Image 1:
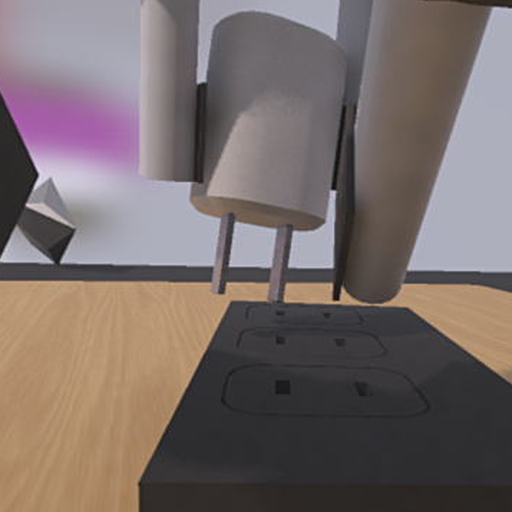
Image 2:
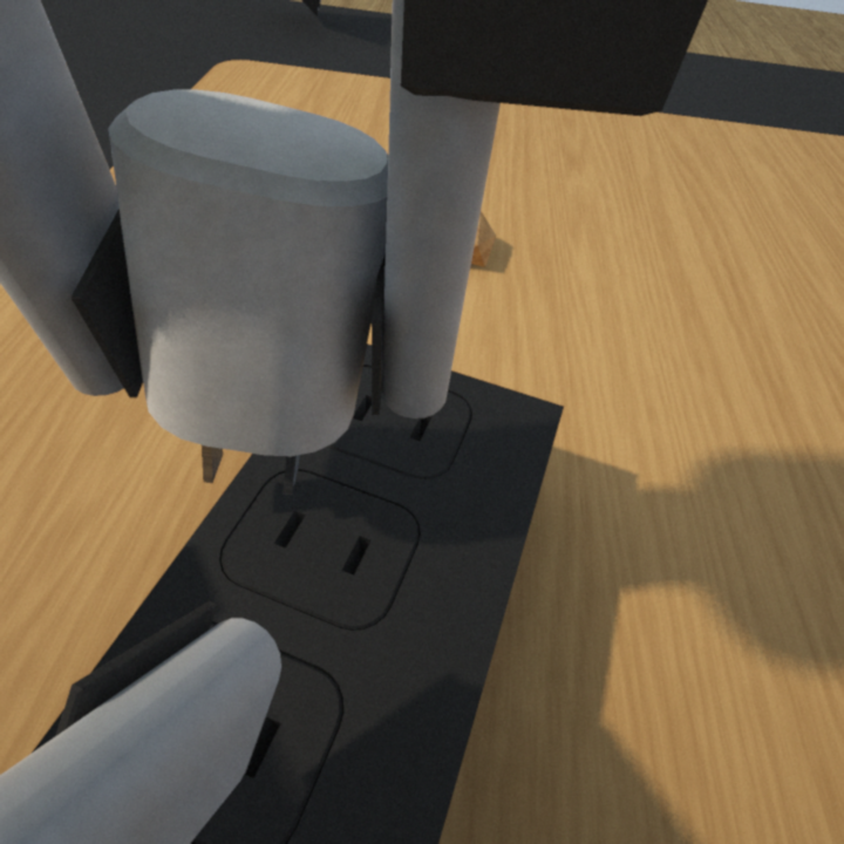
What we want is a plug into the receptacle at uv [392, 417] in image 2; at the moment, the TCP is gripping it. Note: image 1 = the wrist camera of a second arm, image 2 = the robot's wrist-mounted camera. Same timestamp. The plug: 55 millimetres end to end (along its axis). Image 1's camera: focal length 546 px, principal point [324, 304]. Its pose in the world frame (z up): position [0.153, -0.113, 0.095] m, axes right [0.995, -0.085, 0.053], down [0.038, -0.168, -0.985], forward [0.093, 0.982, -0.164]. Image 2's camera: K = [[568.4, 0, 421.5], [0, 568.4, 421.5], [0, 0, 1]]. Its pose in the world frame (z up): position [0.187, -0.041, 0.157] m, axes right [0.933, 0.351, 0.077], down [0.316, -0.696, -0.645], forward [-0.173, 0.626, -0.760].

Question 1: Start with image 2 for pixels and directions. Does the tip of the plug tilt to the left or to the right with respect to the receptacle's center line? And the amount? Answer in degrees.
left, 9°
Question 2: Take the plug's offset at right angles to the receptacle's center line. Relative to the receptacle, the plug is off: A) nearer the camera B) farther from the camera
A
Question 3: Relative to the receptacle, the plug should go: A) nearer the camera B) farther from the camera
B
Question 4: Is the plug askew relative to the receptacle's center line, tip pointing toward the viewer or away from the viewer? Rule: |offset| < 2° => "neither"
toward
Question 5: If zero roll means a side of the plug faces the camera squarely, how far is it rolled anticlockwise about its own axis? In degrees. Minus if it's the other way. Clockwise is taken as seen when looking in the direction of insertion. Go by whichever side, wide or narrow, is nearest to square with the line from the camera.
-11
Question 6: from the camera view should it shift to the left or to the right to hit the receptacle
to the right
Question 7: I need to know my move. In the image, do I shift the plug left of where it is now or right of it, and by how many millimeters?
Right of it, 26.2 mm
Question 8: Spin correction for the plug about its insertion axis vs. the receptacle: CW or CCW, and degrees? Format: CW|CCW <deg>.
CW 19
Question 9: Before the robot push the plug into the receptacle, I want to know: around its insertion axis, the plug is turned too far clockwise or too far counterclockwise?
Too far counterclockwise
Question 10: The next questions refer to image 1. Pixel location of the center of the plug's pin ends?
[246, 298]
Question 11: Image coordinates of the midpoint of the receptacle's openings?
[304, 314]
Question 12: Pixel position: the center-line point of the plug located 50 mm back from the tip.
[279, 64]
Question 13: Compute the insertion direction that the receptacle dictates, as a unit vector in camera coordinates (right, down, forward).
[-0.05, 0.98, 0.16]
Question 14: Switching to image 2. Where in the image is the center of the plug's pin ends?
[252, 475]
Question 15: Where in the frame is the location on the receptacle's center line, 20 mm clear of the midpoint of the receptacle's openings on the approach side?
[396, 344]
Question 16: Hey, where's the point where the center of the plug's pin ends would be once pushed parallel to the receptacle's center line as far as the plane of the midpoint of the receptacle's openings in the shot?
[259, 502]
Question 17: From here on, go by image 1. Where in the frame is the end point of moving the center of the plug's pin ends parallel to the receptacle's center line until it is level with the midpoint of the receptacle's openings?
[245, 336]
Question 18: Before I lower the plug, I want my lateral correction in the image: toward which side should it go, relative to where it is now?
The right.
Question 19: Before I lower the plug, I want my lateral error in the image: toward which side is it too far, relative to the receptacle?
The left.
